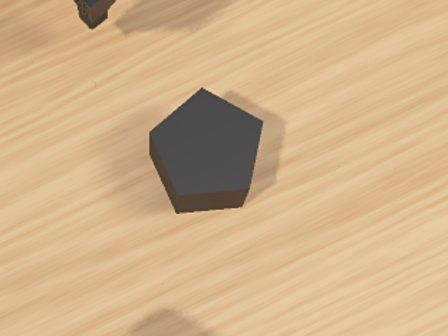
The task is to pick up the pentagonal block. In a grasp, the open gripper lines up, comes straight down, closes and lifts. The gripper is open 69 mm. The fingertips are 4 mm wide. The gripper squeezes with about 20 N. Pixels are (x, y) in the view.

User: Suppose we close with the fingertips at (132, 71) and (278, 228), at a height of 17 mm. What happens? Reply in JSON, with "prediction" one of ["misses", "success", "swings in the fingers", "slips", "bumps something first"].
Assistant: {"prediction": "success"}
